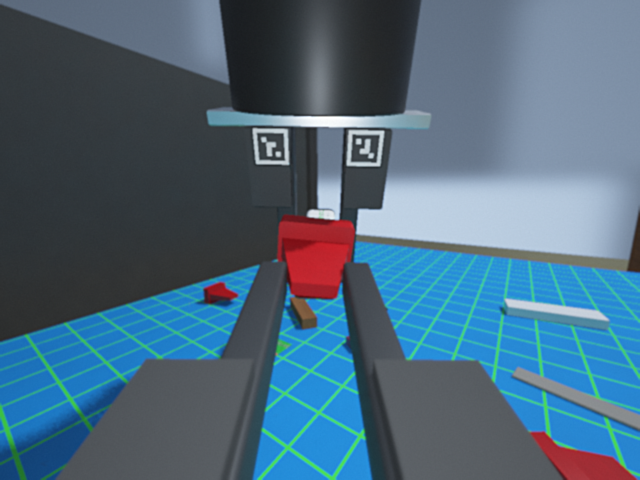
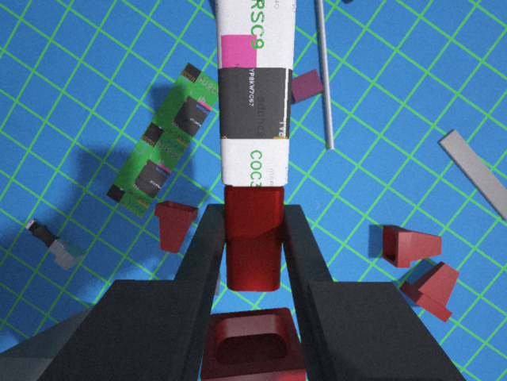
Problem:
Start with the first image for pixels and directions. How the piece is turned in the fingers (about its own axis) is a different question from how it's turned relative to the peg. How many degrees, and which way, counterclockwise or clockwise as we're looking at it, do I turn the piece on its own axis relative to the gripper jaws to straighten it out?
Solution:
5.0 degrees counterclockwise

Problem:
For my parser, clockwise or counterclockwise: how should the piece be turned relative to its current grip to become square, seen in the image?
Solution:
counterclockwise

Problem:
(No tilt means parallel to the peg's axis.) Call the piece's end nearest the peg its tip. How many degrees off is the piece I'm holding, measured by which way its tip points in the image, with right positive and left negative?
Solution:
-2.1°

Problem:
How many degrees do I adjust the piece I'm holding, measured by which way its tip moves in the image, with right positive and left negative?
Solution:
2.1°

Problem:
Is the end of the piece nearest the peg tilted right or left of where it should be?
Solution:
left

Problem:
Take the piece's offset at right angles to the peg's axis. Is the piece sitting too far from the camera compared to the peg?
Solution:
No

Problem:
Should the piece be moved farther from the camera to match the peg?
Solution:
Yes

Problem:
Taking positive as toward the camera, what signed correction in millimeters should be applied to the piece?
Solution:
-26.1 mm

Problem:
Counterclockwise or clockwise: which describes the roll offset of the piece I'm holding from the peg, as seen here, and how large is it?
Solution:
Clockwise, 5.0°.

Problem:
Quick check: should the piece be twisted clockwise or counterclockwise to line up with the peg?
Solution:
counterclockwise

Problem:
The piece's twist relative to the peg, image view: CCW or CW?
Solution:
CW

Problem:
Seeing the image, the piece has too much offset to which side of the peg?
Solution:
The left

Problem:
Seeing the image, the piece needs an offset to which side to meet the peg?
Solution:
The right
